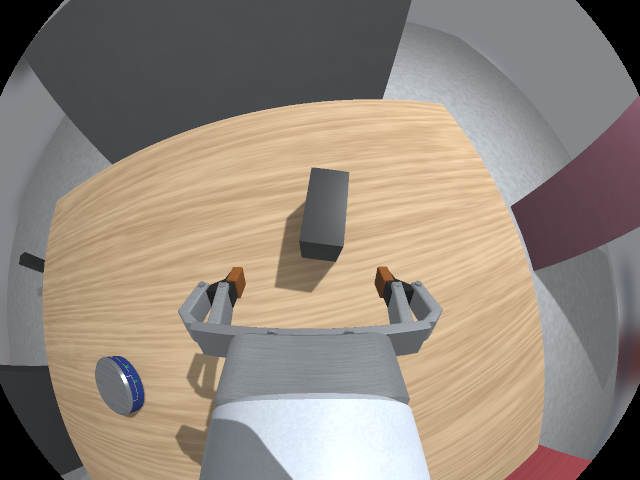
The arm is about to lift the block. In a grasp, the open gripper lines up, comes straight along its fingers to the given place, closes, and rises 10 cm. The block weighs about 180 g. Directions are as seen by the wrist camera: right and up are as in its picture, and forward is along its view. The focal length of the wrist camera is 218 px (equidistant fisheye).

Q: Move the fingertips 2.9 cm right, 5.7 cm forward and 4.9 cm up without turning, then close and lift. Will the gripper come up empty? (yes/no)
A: no

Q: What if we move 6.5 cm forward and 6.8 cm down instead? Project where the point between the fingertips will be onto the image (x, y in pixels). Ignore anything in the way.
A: [313, 329]

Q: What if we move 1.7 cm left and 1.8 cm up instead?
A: [285, 251]
